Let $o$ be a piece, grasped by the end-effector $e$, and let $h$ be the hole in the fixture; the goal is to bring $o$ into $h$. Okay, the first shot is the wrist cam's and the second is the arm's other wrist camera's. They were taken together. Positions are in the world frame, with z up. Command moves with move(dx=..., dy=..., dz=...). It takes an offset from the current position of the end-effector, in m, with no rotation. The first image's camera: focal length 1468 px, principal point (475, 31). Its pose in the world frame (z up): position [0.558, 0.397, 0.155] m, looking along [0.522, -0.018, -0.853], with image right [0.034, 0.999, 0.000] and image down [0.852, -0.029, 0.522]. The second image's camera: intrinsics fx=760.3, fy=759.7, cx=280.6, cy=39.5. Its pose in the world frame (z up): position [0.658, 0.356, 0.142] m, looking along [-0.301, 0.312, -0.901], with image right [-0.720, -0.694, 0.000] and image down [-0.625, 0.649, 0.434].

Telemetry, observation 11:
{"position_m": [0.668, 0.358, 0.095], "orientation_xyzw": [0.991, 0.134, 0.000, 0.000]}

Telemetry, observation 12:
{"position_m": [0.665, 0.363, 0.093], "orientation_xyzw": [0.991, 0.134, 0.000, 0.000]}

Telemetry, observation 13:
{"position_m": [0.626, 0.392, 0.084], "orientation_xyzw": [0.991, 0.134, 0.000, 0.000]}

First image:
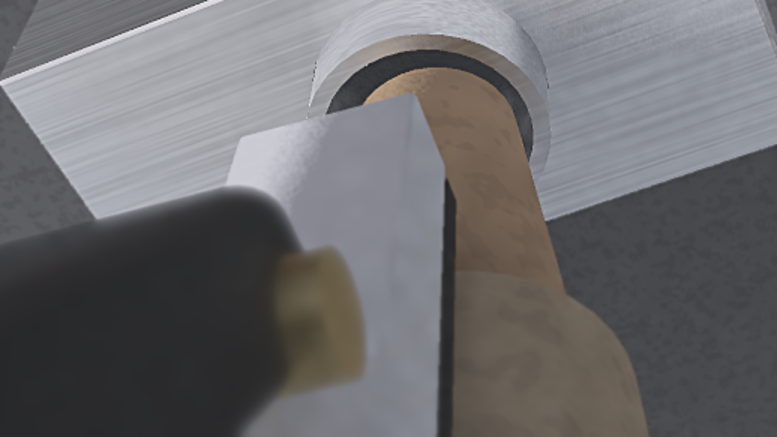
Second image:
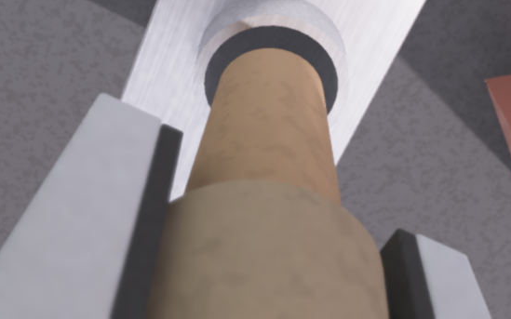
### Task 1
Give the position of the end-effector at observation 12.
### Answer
[0.665, 0.363, 0.093]
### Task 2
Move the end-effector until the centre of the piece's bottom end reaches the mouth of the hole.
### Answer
move(dx=0.000, dy=-0.001, dz=-0.001)
